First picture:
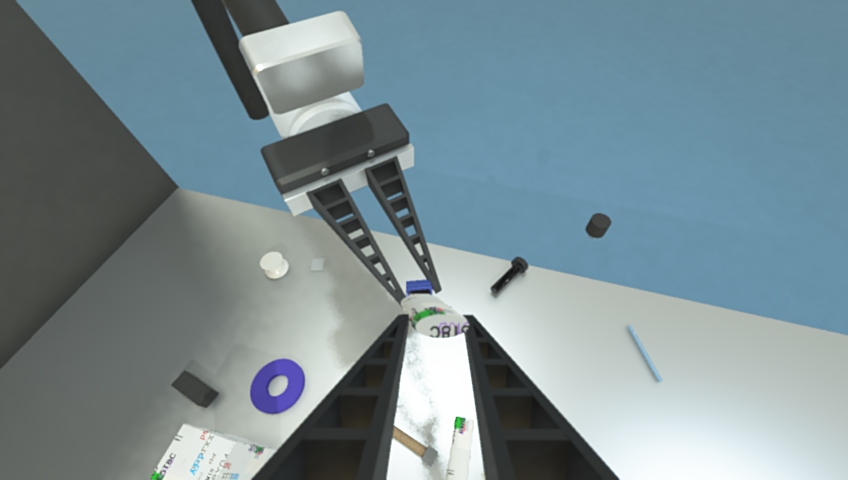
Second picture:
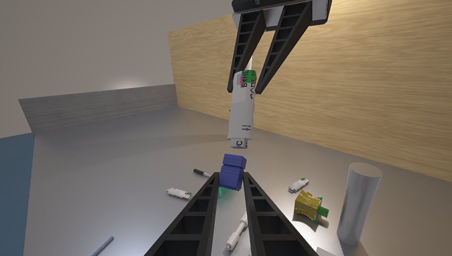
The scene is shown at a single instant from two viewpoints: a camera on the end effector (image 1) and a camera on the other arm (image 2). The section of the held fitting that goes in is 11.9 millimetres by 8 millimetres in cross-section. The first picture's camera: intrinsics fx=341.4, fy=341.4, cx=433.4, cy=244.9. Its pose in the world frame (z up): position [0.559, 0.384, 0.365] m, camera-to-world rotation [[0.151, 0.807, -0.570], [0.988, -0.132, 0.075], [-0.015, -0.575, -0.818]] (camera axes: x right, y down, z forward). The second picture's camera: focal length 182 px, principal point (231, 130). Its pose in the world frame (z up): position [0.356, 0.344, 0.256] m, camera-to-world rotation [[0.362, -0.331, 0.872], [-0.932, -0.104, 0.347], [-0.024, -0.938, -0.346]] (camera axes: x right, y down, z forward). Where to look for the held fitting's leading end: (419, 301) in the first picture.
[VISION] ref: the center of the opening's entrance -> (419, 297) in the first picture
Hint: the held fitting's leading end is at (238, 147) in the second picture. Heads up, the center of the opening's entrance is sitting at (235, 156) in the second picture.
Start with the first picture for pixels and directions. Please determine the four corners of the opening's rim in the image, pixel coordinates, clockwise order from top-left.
(408, 290), (430, 288), (431, 303), (409, 305)
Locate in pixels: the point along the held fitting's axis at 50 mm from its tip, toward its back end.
(435, 318)
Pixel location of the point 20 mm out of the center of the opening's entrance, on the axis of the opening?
(421, 306)
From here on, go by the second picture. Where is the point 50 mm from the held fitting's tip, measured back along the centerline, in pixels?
(243, 88)
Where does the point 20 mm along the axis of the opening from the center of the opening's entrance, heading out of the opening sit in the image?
(241, 132)
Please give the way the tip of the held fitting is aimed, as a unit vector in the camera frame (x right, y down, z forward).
[-0.10, 0.96, -0.25]
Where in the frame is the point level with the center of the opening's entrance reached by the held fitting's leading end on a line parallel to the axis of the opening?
(236, 156)
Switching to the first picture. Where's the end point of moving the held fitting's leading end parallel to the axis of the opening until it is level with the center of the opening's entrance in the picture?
(418, 297)
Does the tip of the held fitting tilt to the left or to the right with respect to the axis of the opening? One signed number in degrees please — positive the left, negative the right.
4.8
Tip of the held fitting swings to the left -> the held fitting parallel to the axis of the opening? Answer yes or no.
No
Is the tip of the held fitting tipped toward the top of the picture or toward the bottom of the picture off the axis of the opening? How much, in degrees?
Down, 6.5°
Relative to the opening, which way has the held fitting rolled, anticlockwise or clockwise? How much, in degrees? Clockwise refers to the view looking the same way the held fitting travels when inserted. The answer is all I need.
Clockwise, 5.5°
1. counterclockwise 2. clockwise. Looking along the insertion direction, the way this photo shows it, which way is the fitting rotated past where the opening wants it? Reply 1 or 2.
2
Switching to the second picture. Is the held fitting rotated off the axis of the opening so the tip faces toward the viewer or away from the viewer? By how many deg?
Away, 3.9°
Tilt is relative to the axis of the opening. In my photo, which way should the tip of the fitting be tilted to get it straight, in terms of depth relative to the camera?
Toward the camera
